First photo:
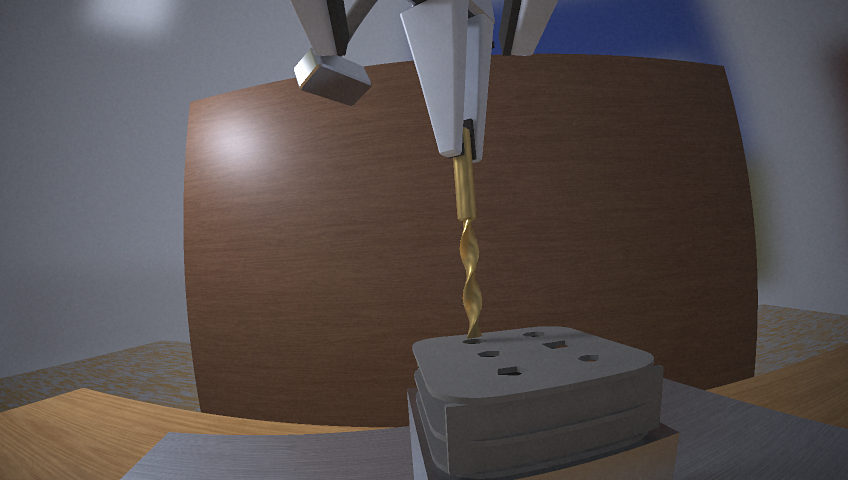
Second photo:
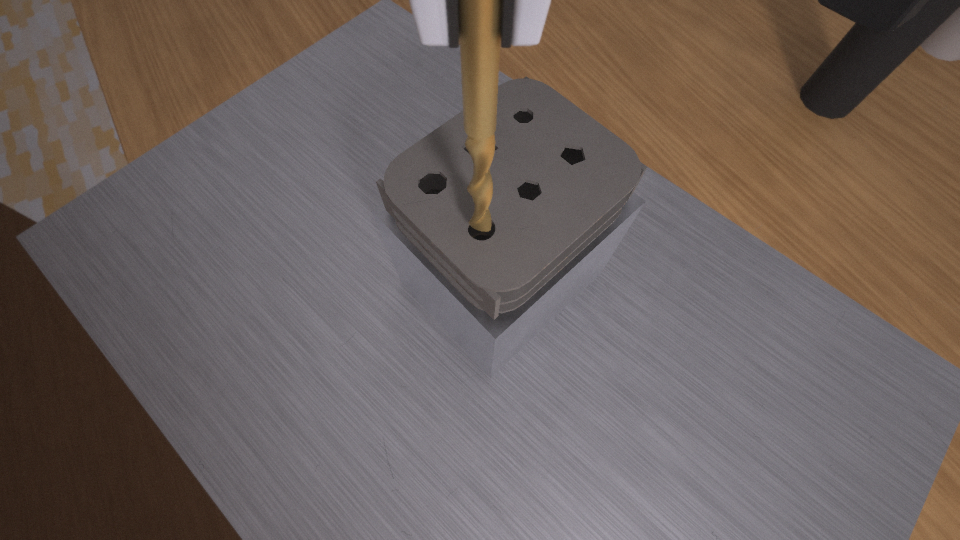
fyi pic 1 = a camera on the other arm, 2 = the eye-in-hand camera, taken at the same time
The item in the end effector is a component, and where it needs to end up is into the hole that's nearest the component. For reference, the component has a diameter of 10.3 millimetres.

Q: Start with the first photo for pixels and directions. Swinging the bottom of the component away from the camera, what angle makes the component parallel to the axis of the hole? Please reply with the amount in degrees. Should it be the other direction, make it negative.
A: 0

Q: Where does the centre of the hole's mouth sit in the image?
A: (474, 341)

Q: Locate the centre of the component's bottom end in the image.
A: (474, 336)

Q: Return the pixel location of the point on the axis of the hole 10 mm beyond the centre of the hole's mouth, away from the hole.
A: (473, 322)

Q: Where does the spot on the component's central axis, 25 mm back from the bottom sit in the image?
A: (471, 290)

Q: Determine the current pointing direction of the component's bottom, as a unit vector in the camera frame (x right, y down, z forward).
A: [0.06, 1.00, -0.06]

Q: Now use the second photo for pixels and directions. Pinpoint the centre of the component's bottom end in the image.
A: (479, 226)

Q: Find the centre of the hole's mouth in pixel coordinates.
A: (481, 228)

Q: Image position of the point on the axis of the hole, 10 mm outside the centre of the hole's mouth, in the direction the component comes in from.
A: (481, 216)

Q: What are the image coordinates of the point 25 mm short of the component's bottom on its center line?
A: (479, 194)

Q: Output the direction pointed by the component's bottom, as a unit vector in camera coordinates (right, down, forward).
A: [0.00, 0.41, 0.91]

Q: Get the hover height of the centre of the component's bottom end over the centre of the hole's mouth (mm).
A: 2

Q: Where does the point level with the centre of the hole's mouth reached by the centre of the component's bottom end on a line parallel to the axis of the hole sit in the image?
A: (479, 228)

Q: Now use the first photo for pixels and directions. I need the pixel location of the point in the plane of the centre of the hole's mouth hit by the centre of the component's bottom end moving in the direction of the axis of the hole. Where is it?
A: (474, 341)

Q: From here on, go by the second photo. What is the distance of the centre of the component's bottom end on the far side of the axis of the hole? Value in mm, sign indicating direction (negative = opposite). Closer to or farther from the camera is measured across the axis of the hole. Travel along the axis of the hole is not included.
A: 0

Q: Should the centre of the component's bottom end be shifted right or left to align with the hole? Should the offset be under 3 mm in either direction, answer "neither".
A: neither

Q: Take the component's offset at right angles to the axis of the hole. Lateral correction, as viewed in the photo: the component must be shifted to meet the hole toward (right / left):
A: Right
